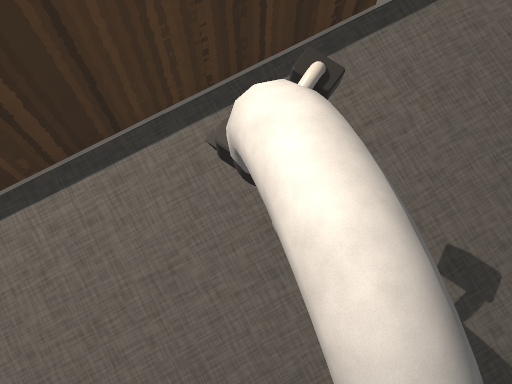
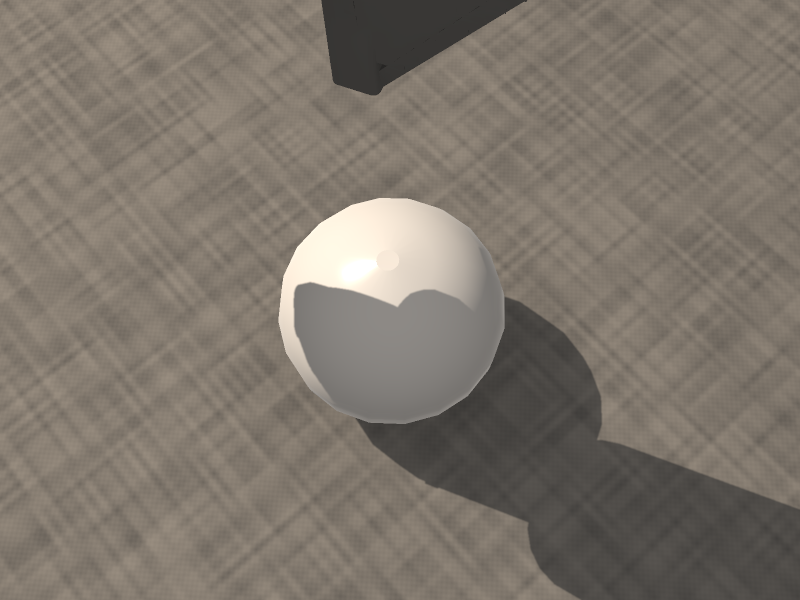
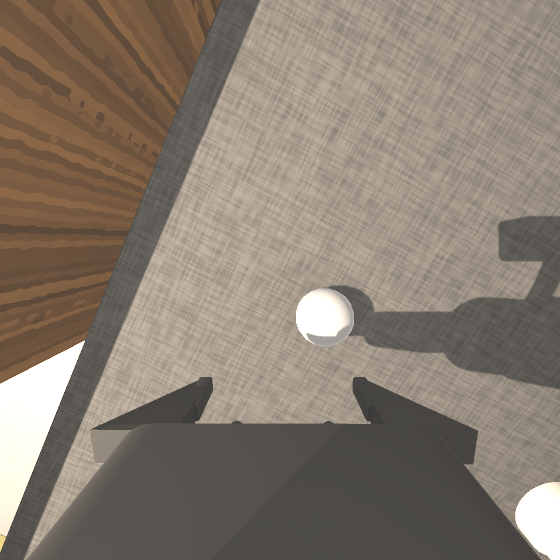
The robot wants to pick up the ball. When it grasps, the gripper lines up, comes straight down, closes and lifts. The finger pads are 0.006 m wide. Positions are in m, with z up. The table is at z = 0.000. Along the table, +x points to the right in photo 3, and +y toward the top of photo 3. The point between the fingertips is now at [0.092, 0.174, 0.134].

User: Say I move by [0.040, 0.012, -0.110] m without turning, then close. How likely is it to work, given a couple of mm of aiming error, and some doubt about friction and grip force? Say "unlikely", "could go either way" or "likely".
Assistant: likely
